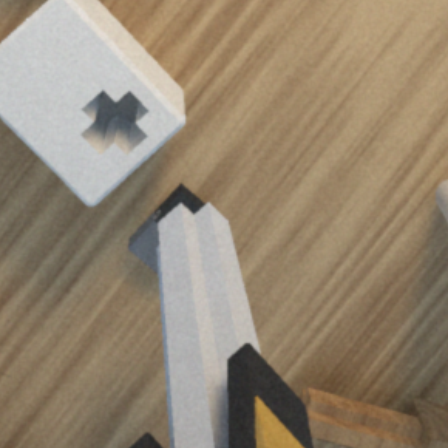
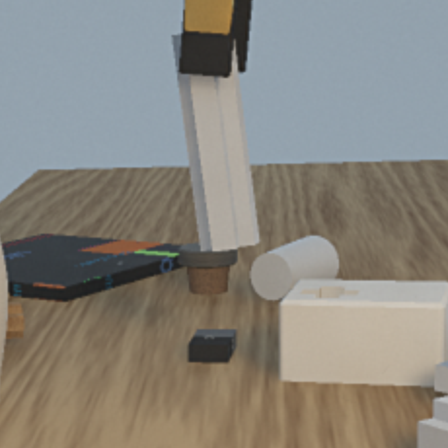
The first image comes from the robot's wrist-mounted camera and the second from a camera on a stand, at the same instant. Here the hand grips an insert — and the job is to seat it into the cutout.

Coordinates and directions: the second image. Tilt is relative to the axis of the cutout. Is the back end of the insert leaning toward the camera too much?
No
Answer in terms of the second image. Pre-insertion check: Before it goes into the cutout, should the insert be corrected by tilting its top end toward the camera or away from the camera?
Its top end should be tilted 3° toward the camera.
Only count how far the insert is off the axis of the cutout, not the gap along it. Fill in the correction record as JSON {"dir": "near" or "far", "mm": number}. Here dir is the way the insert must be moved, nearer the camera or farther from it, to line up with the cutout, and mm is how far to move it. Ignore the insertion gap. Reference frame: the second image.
{"dir": "near", "mm": 9}
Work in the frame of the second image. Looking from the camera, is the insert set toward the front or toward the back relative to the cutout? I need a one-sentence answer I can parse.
It is set toward the back.
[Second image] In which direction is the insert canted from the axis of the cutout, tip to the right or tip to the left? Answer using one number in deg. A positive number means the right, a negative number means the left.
+7
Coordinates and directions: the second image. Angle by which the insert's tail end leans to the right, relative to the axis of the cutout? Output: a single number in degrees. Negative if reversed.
-7
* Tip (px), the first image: [192, 234]
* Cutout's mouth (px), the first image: [114, 122]
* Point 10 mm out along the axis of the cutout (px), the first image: [112, 133]
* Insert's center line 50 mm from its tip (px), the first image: [211, 357]
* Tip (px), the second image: [230, 246]
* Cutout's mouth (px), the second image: [329, 292]
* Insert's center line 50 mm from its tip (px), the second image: [214, 125]
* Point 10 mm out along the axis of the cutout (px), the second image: [330, 268]
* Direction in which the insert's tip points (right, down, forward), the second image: [0.15, 0.96, 0.23]
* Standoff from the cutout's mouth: 18 mm
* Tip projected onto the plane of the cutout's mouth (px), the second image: [230, 289]
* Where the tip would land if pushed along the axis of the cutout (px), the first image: [190, 207]
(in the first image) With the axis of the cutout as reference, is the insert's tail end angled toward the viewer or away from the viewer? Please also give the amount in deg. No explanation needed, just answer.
Away, 6°
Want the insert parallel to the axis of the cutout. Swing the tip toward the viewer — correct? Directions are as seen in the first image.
No
